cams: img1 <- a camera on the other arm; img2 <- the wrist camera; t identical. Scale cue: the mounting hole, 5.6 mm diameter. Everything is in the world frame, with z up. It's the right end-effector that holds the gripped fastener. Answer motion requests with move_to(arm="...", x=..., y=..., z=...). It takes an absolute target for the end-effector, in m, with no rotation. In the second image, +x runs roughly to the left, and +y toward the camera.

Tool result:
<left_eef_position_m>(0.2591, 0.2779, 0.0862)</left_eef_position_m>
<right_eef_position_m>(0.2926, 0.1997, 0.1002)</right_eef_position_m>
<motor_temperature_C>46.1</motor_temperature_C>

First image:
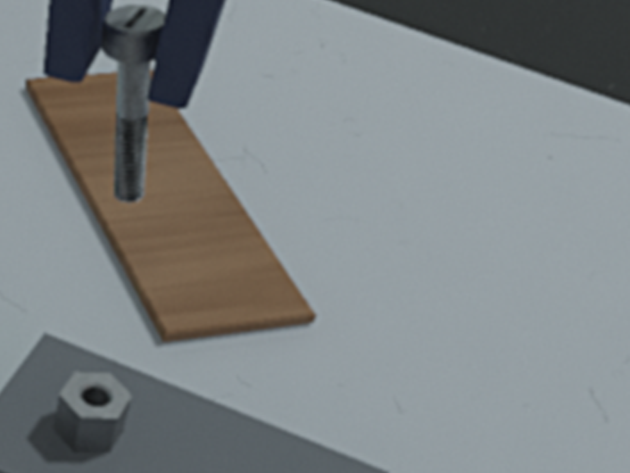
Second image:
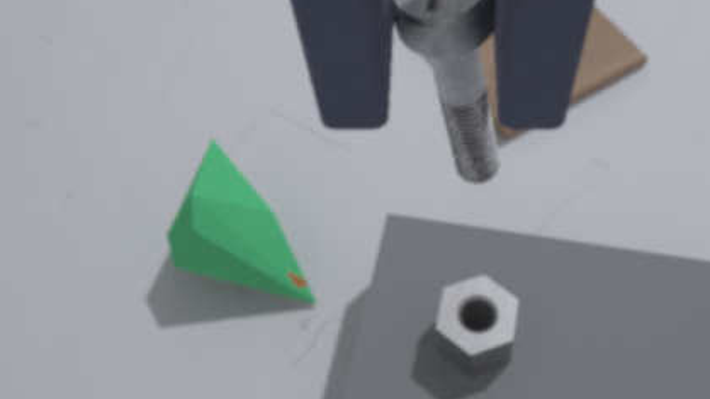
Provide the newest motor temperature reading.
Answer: 46.1 C
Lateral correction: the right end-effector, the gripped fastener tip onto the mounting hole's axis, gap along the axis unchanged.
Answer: move_to(arm="right", x=0.2919, y=0.1958, z=0.1002)
